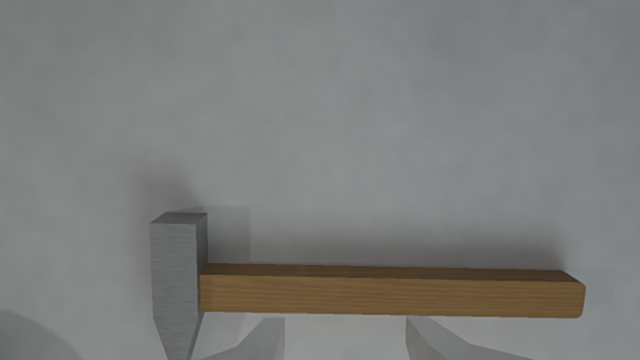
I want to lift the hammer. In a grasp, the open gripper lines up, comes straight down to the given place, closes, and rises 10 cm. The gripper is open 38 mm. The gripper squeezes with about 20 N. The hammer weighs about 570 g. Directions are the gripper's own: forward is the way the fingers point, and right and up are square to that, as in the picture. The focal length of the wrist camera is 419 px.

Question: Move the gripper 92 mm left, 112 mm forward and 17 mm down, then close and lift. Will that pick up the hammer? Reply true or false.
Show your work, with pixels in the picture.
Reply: Open fingertips: (139, 258) and (205, 258)
Their height above the table: 35 mm
Way in: clear.
Between the pads: nothing. They close 7 mm short of it.
Answer: false
